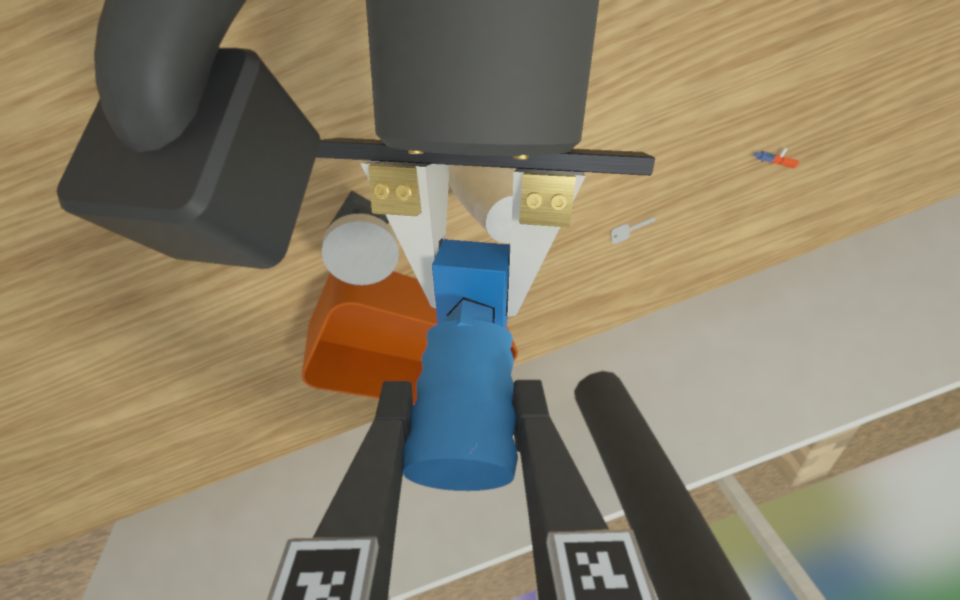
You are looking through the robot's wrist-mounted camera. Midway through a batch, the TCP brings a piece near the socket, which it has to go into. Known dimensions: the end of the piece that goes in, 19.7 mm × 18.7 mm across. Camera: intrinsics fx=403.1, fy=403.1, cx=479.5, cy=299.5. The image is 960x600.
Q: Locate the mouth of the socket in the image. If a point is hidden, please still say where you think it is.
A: (472, 317)
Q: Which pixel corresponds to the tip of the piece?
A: (471, 318)
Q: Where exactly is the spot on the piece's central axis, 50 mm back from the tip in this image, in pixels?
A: (462, 425)
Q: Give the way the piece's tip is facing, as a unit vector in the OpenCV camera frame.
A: [0.03, -0.60, 0.80]
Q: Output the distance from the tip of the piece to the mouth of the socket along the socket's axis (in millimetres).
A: 3.7 mm
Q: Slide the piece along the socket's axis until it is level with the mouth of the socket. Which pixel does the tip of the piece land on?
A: (472, 313)
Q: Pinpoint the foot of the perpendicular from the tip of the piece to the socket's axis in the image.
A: (470, 323)
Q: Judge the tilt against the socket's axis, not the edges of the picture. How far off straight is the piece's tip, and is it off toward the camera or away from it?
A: 3°, away from the camera
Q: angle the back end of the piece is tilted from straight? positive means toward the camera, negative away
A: +3°
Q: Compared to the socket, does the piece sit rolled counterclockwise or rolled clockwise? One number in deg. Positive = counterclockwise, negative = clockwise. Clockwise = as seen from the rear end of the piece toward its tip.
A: -1
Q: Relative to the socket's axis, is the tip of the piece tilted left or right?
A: left
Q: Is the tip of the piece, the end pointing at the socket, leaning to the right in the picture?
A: No
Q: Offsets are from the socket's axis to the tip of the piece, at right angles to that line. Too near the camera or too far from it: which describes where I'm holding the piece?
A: Too near the camera.
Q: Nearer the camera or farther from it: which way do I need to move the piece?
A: Farther from it.
